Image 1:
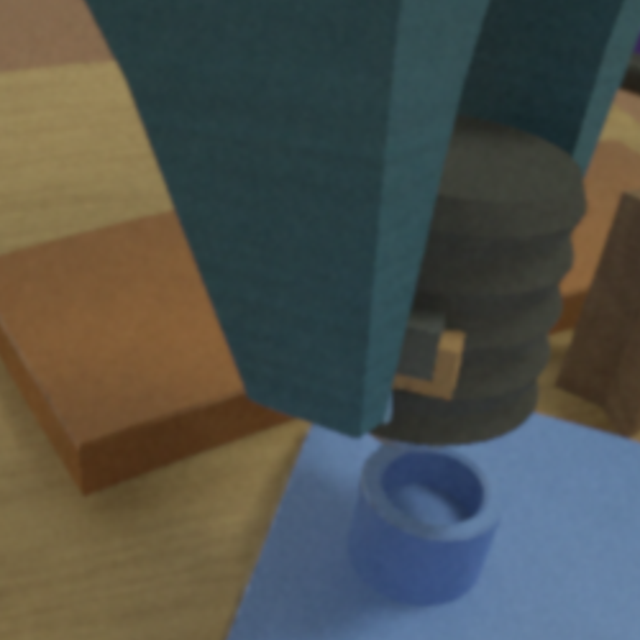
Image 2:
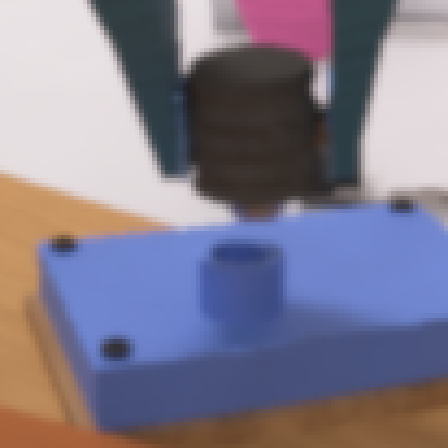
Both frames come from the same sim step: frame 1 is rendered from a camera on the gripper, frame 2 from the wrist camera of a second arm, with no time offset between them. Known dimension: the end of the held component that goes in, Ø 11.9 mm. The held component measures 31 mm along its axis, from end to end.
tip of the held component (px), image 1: (411, 420)
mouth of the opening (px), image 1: (434, 482)
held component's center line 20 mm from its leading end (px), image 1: (438, 256)
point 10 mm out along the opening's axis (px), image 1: (452, 419)
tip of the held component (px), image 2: (257, 210)
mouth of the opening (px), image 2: (240, 251)
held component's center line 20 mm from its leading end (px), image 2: (253, 117)
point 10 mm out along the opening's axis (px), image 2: (240, 205)
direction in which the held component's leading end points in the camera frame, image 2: [0.02, 0.96, 0.28]
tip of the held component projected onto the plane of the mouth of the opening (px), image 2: (257, 257)
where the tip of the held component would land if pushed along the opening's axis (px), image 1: (395, 485)
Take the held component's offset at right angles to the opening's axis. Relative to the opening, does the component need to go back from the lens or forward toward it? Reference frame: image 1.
Back from the lens, 2.2 mm.
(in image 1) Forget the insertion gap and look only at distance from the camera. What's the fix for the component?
Move it away from the camera.
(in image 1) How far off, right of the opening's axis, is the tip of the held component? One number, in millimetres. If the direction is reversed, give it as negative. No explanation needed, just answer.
-4.4
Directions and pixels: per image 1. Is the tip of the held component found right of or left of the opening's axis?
left
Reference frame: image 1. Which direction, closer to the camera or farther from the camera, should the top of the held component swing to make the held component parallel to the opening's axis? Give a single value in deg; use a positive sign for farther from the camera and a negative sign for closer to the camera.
-4
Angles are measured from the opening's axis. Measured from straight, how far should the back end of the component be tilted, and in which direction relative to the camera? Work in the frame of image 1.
4°, toward the camera
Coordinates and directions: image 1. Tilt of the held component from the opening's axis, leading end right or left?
right
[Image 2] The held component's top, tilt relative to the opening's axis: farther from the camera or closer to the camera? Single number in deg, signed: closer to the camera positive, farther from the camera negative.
+4
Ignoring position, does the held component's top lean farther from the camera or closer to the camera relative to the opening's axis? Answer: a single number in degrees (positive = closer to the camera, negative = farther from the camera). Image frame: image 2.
+4
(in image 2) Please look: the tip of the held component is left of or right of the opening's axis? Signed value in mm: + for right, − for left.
+3.4
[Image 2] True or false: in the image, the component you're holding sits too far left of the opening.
False
